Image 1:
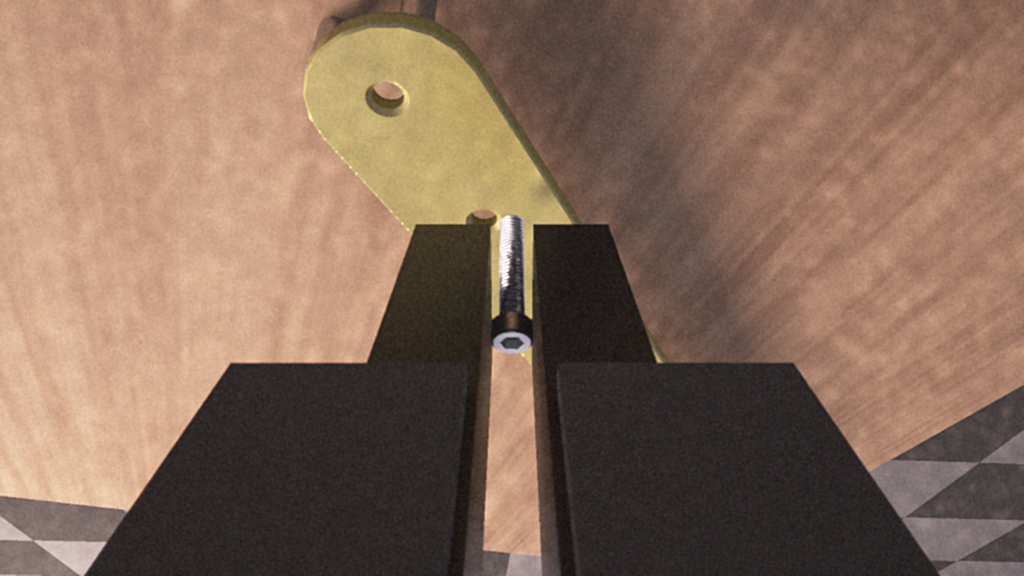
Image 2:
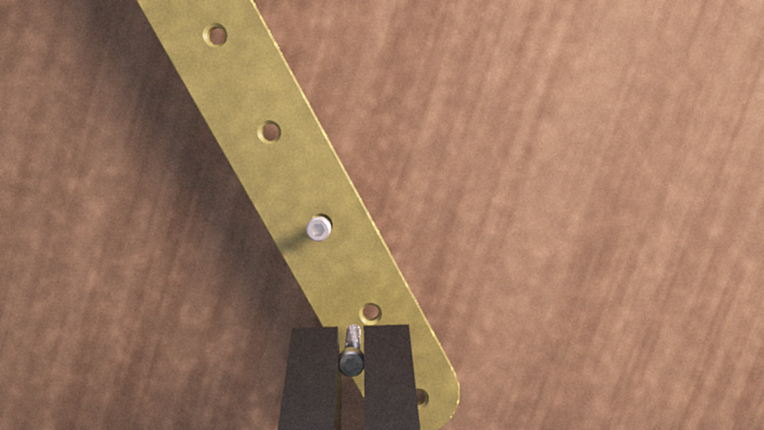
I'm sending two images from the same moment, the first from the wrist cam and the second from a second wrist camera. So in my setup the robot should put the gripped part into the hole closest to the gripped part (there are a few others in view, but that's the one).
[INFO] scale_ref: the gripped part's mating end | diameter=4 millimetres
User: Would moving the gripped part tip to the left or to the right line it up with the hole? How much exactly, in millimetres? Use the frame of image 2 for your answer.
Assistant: 4.7 mm right
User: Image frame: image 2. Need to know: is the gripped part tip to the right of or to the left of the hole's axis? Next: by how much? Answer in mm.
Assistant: 4.7 mm left
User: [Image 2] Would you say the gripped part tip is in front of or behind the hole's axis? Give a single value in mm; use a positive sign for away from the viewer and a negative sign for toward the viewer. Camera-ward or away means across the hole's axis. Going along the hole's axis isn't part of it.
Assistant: +3.9
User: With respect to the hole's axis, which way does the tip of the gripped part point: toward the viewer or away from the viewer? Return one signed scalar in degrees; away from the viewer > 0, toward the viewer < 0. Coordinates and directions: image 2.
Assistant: 0
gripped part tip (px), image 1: (512, 222)
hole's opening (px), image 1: (483, 222)
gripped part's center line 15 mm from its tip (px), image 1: (512, 294)
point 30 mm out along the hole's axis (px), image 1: (478, 372)
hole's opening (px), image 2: (370, 313)
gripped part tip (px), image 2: (353, 331)
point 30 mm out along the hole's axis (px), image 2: (371, 353)
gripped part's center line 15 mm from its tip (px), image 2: (352, 350)
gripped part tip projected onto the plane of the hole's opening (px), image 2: (353, 327)
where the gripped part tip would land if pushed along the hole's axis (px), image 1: (512, 207)
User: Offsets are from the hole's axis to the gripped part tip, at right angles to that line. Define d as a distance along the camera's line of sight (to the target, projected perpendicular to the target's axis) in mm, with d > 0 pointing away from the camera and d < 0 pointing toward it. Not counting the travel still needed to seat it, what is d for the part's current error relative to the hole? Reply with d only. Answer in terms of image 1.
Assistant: -3.8
